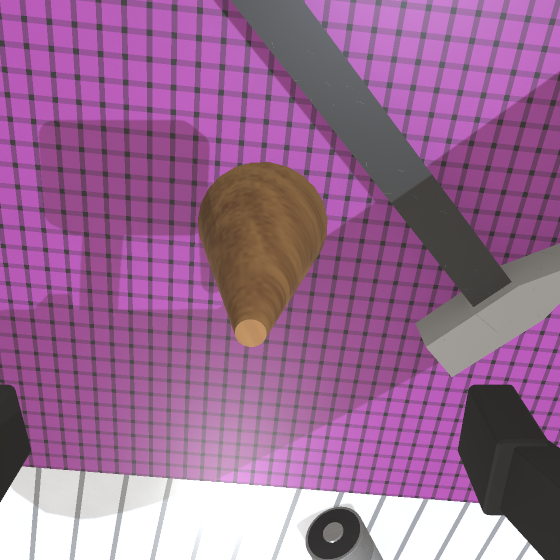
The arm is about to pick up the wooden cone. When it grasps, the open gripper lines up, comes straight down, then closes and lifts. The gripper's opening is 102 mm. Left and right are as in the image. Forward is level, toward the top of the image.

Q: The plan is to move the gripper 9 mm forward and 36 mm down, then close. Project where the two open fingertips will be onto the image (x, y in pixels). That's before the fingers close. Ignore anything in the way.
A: [72, 312] and [427, 312]

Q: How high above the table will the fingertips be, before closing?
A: 81 mm

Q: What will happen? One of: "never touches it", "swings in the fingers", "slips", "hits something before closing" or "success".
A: success

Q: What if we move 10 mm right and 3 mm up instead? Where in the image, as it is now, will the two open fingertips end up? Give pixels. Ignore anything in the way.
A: [63, 428] and [511, 428]
